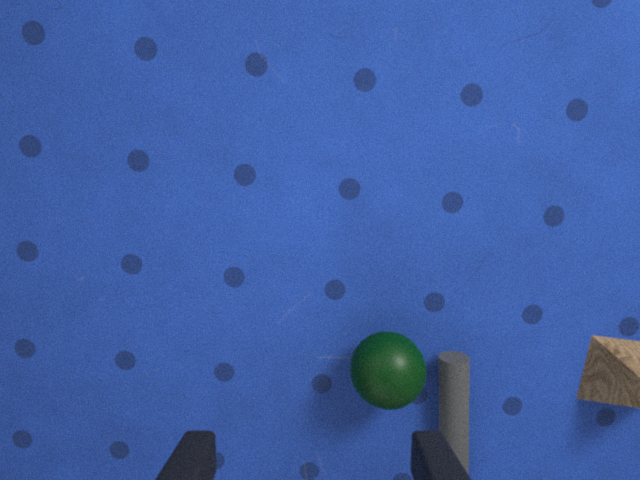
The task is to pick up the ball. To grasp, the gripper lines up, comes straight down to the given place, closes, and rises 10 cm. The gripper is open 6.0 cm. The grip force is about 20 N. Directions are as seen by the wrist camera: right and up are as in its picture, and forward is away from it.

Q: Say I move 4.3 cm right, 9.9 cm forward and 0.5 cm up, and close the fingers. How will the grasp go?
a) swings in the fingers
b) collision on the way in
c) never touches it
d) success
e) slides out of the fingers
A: d

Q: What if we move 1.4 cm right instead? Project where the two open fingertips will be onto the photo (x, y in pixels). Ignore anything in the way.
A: (261, 452) and (456, 452)

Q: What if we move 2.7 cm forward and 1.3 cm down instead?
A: (233, 451) and (395, 450)

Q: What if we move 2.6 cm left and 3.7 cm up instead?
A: (130, 332) and (325, 332)
